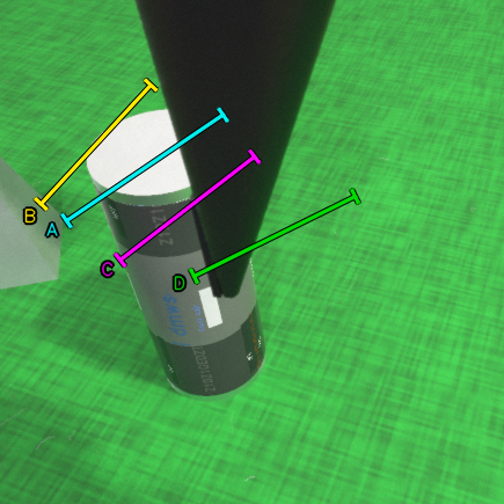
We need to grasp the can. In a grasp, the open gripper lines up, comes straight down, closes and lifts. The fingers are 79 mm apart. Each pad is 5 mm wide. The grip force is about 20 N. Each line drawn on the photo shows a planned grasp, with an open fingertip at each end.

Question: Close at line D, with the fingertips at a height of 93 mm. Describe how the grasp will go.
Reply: A finger hits the can on the way in.
